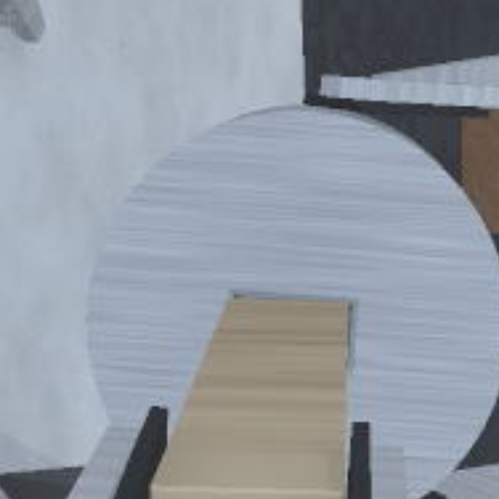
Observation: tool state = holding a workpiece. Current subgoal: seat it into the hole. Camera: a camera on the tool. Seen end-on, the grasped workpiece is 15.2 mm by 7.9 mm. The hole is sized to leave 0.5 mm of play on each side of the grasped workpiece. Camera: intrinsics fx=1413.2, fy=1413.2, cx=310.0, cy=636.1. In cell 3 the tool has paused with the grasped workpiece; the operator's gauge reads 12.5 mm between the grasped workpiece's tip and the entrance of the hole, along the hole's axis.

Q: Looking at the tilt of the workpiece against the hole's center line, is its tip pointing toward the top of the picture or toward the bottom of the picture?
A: Up

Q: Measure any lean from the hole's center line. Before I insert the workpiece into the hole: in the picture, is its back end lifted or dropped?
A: Dropped

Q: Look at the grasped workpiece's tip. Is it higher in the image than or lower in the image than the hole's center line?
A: Higher

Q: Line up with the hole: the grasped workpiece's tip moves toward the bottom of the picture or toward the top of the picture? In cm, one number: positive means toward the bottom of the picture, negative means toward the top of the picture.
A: 0.25

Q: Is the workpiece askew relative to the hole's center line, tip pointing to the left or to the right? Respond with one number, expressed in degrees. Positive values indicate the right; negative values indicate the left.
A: 0

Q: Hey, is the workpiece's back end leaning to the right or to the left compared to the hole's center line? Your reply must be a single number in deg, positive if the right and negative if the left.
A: 0
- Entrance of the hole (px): x=291, y=333
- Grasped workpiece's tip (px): x=287, y=330
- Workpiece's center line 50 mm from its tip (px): x=265, y=443
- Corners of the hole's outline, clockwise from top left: x=233, y=295, x=353, y=304, x=347, y=369, x=230, y=360
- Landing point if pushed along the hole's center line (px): x=291, y=314
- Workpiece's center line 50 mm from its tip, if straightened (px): x=266, y=423
